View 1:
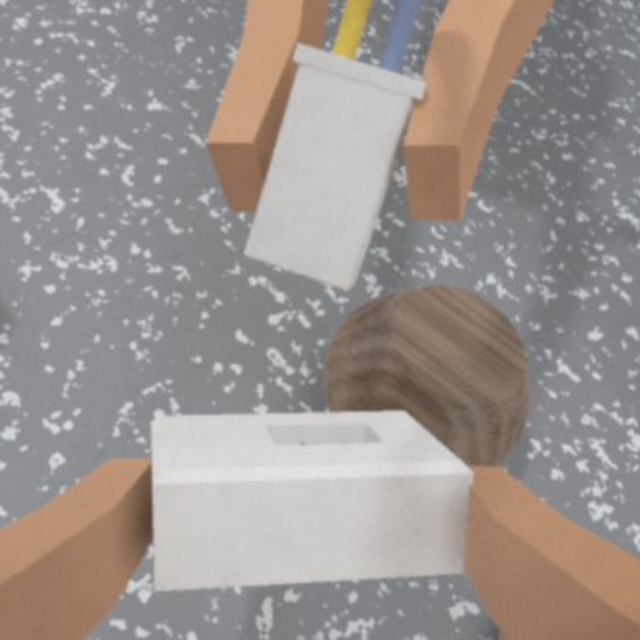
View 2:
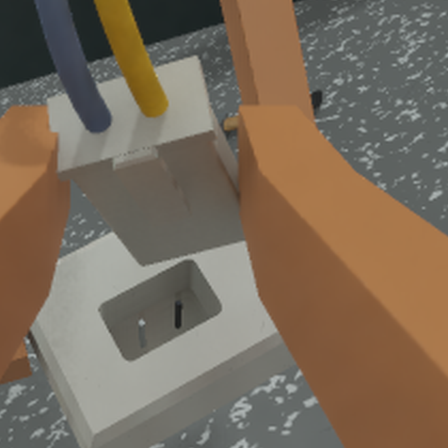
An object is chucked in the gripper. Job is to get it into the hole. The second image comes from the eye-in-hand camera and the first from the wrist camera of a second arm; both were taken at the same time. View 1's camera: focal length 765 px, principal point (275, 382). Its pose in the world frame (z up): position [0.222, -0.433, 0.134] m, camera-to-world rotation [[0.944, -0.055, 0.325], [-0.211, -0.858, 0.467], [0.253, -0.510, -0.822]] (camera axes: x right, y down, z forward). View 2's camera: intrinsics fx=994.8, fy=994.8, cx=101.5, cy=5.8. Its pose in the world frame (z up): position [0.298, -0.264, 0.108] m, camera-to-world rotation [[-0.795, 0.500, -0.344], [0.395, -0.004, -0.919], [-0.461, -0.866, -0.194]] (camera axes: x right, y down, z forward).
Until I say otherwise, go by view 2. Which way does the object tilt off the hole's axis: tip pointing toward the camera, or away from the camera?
Away

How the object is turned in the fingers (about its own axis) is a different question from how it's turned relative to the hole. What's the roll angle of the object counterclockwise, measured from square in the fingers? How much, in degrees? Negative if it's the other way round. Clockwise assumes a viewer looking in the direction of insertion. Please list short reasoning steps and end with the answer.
Across its tip, its midline runs from (133, 236) to (251, 206)
Square in the fingers, that would run from (133, 227) to (253, 214)
So it's rolled about 9° counterclockwise
Answer: 9

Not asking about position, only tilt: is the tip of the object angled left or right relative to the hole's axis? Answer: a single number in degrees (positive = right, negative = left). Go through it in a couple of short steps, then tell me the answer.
Tip at (192, 221)
20 mm back along its center line: (146, 145)
If it were straight, that would be at (197, 137)
The difference has a component of 50.7 px left
At about 9.42 px/mm, that's 50.7 / 9.42 = 5.4 mm
Its tail end leans asin(5.4 / 20) = 16° that way, so its tip points right
Answer: 16

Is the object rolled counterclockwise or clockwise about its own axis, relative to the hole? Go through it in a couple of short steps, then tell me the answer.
Across its tip, its midline runs from (133, 236) to (251, 206)
Matched to the hole, that would run from (140, 255) to (243, 187)
So it's rolled about 21° clockwise
Answer: Clockwise
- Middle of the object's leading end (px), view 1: (300, 270)
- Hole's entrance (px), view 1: (323, 433)
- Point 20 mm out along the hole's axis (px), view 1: (329, 297)
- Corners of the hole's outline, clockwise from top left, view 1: (265, 425), (366, 423), (384, 442), (275, 445)
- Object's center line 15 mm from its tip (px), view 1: (334, 161)
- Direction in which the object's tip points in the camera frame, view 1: [-0.29, 0.91, 0.30]
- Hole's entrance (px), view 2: (160, 308)
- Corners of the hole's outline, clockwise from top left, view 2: (95, 306), (191, 255), (225, 310), (126, 364)
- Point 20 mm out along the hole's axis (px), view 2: (160, 248)
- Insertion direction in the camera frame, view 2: [0.05, 0.61, 0.79]
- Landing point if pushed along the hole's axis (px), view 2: (187, 296)
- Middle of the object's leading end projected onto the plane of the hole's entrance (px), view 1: (294, 433)
